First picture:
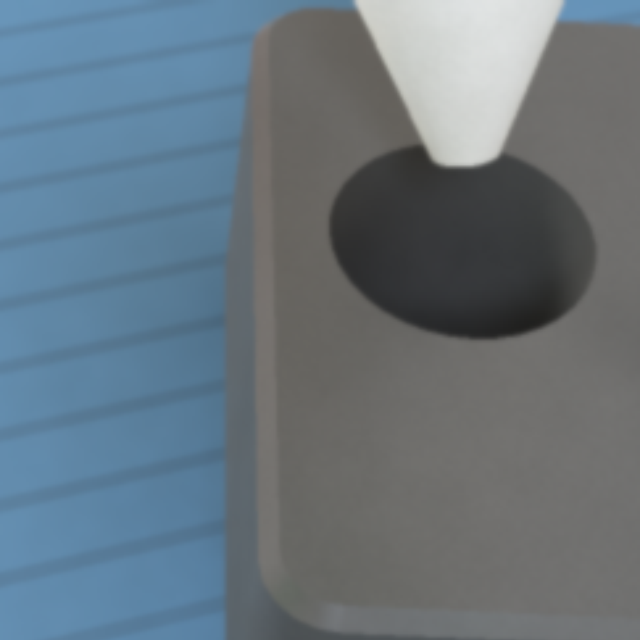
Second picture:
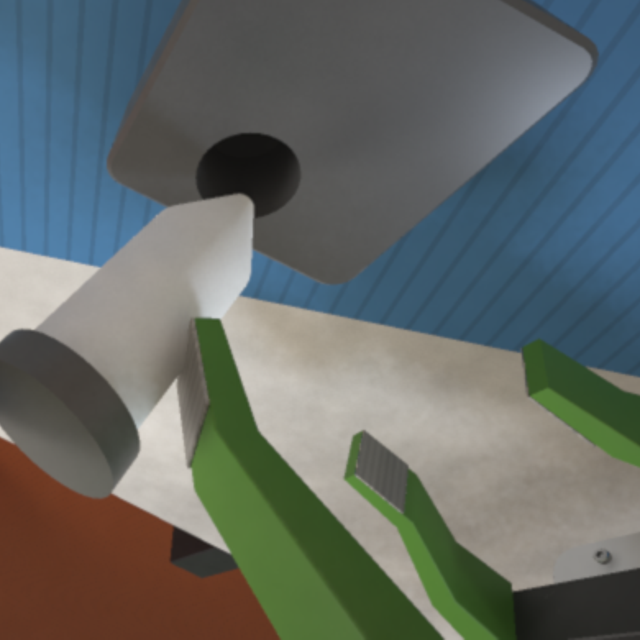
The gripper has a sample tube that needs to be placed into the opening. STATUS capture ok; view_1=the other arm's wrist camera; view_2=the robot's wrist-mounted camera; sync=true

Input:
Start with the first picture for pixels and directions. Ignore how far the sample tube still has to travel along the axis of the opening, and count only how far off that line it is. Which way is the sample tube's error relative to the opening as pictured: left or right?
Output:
Left

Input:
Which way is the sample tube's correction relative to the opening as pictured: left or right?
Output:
Right

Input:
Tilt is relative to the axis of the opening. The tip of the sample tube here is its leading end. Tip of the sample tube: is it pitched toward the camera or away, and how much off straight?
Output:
Toward, 19°

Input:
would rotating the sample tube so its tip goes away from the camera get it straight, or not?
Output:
yes

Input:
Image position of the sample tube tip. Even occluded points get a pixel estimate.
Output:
(465, 153)

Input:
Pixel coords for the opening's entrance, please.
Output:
(462, 237)

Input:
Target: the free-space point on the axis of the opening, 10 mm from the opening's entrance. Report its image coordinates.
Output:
(483, 164)

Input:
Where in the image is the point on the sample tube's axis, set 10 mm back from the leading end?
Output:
(463, 52)

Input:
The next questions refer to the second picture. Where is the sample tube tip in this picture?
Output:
(241, 205)

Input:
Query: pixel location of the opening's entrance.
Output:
(246, 178)

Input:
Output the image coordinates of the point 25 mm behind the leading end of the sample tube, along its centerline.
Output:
(196, 255)

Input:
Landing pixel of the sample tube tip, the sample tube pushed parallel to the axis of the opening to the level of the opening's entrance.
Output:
(241, 183)

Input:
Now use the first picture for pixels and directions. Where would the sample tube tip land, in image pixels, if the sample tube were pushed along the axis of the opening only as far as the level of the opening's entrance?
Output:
(443, 233)
